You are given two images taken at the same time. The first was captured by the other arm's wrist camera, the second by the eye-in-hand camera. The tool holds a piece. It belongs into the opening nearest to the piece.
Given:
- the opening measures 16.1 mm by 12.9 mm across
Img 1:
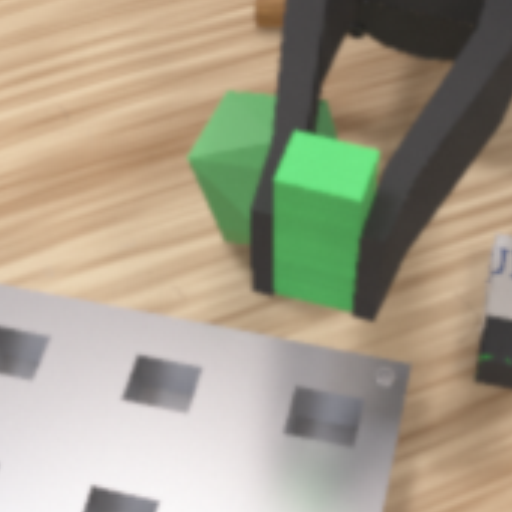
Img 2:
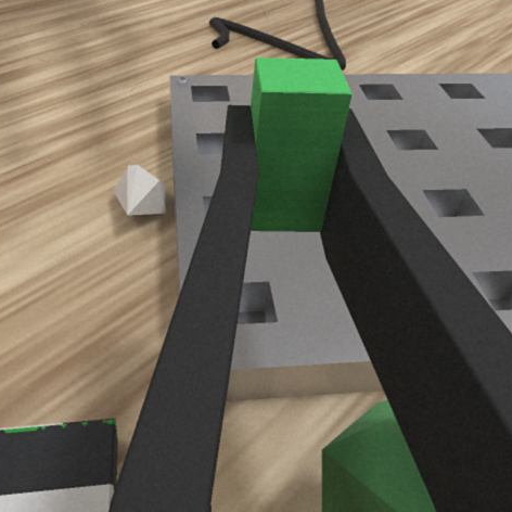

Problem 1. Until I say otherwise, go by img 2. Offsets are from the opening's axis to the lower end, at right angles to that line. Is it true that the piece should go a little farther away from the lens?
Yes
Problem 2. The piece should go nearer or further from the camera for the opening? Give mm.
Further, 6 mm.
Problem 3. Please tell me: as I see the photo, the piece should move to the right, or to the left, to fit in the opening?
To the left
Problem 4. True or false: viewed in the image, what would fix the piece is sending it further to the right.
False
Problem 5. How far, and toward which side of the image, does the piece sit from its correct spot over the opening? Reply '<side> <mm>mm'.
right 5mm
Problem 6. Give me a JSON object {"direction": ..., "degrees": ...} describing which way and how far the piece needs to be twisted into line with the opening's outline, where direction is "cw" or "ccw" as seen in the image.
{"direction": "ccw", "degrees": 4.1}
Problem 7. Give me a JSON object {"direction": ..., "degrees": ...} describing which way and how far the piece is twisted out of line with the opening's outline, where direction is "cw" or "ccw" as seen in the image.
{"direction": "cw", "degrees": 4.1}
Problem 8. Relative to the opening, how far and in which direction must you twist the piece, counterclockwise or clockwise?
Twist it 4.1° counterclockwise.
